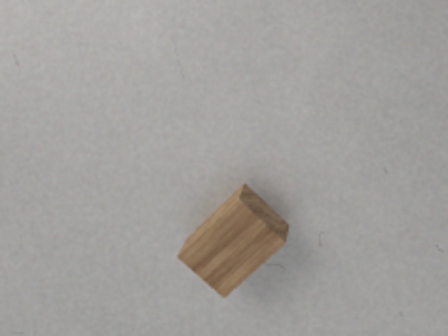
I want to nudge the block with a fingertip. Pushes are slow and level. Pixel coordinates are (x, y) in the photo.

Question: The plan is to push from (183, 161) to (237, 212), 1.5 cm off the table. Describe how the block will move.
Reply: It slides, and turns clockwise by about 25° (seen from above).
